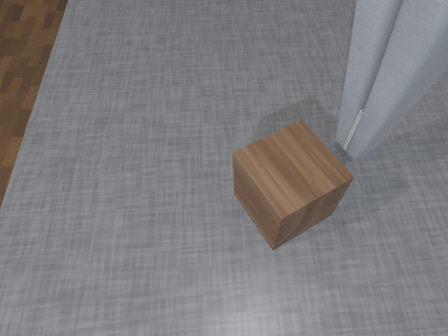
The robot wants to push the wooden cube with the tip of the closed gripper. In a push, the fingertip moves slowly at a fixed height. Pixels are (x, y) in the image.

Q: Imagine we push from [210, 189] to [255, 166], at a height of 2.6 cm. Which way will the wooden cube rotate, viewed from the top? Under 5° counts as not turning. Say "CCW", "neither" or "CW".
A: CW
